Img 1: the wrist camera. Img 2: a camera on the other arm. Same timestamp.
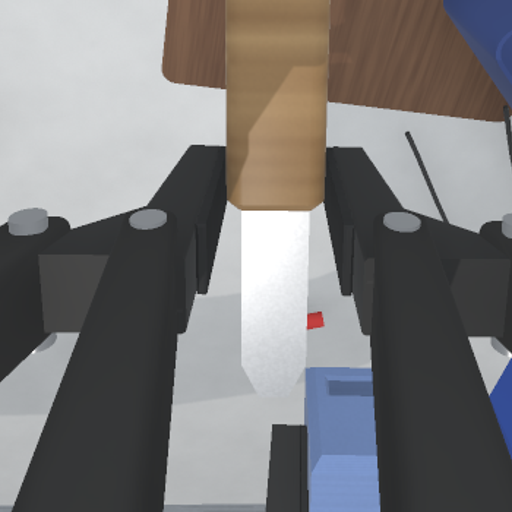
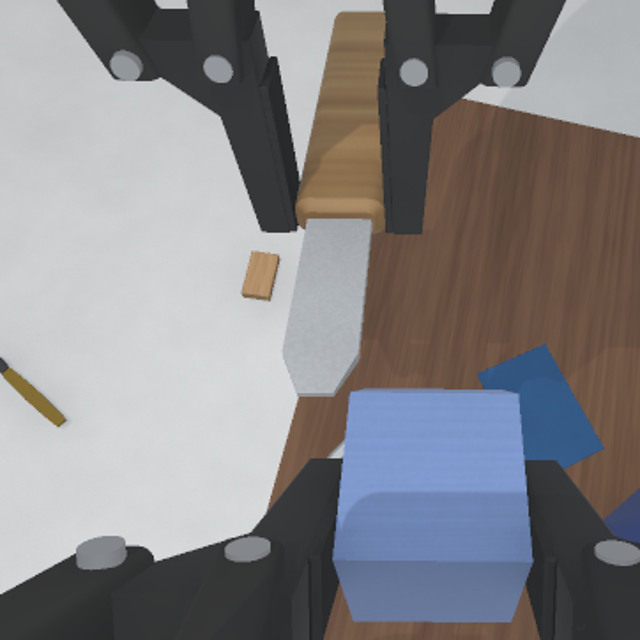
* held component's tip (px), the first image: (273, 394)
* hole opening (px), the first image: (363, 385)
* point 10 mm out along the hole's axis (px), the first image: (365, 346)
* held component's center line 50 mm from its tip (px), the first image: (275, 168)
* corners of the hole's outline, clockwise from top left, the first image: (328, 377), (395, 378), (399, 394), (329, 393)
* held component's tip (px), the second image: (315, 394)
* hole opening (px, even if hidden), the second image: (435, 446)
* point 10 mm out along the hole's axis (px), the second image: (436, 397)
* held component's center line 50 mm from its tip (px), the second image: (343, 199)
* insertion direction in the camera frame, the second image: [-0.01, 0.79, -0.62]
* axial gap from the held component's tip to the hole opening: 4.8 mm
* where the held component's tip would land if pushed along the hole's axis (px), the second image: (311, 419)
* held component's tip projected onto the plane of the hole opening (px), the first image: (273, 414)
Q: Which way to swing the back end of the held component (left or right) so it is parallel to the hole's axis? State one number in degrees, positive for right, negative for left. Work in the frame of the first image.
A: 0.0
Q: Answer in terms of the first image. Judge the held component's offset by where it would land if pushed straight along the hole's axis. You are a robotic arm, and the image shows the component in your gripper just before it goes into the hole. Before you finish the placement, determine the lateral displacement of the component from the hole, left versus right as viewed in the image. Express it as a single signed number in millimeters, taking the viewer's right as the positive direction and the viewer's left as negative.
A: -19.4 mm
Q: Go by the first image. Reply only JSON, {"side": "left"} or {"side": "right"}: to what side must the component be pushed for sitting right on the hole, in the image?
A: {"side": "right"}
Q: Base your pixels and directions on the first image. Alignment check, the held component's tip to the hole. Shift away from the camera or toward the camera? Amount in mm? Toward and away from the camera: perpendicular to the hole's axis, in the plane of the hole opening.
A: away, 10.2 mm
